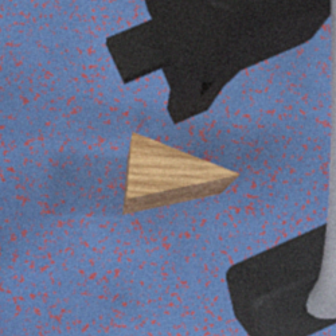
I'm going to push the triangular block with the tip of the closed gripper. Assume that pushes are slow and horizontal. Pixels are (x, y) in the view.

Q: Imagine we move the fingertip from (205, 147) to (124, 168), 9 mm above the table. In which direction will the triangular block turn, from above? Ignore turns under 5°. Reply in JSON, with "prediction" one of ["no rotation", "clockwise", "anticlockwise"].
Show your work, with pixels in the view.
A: In the view, it goes mostly left.
The center of mass is at (161, 179). Projected to the push's height, it's at (158, 184).
The push's line passes above the center of mass.
Pushing left, above the center of mass, turns it counterclockwise.
Answer: {"prediction": "anticlockwise"}
